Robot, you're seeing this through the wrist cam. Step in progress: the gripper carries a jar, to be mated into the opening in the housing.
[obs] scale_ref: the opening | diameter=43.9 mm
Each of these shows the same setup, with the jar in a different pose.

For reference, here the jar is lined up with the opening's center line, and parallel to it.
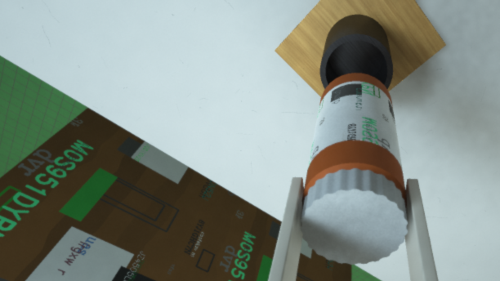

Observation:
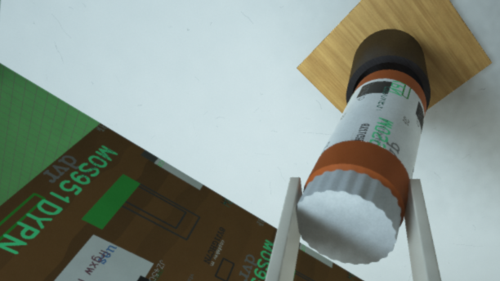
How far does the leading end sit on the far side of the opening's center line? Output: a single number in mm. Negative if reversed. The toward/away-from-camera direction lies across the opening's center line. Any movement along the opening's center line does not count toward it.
-2.7
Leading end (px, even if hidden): (389, 104)
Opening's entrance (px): (387, 98)

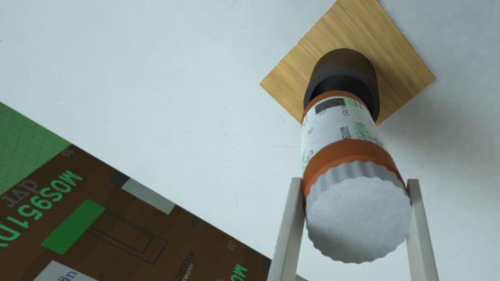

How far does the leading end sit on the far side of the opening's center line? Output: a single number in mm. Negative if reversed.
0.6
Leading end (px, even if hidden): (335, 124)
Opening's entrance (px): (341, 107)

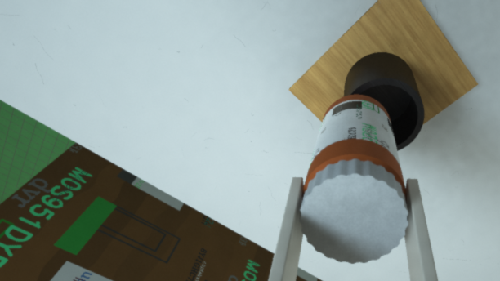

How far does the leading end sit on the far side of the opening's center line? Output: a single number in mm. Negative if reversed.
1.1
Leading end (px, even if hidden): (356, 128)
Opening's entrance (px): (382, 119)

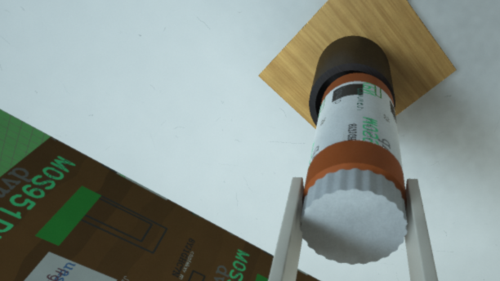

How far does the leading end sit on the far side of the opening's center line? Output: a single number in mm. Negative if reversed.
-0.3
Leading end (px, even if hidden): (357, 107)
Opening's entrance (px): (351, 106)

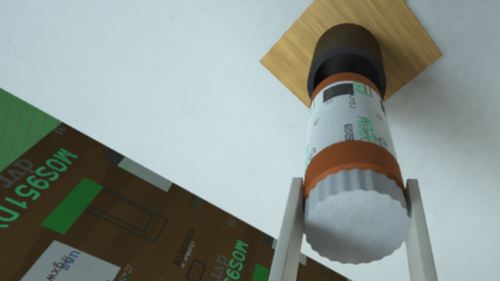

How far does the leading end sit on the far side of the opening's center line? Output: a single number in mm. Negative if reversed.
-0.3
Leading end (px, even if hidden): (345, 106)
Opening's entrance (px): (346, 87)

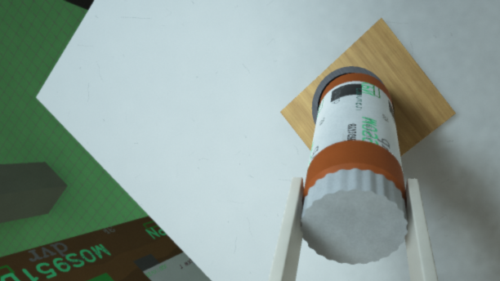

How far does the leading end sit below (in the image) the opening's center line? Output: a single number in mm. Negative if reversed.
1.4
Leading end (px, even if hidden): (355, 107)
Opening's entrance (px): (350, 108)

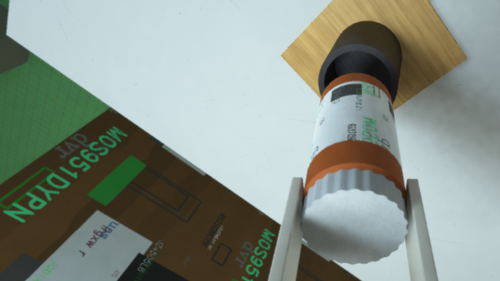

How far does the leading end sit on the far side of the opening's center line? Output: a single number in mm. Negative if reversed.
1.4
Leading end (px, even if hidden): (355, 107)
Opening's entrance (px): (357, 86)
